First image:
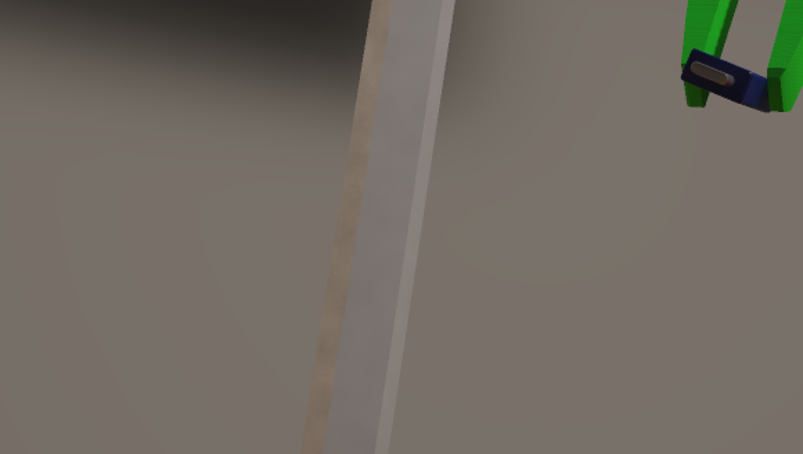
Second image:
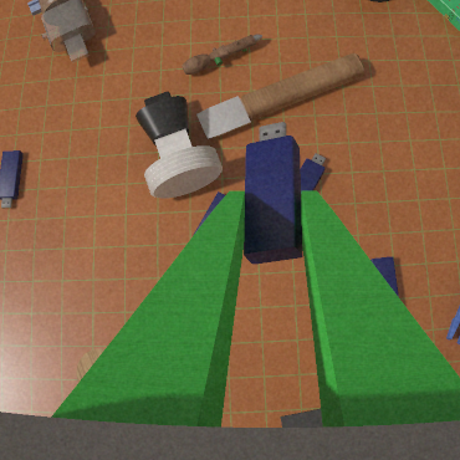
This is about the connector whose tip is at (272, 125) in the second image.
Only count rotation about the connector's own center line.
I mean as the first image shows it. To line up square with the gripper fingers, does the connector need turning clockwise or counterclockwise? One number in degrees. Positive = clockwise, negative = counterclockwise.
-19

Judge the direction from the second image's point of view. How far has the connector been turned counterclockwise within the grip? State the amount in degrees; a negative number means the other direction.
19

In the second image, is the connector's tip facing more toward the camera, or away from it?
away

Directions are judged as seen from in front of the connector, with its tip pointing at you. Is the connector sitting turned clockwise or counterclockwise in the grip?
clockwise
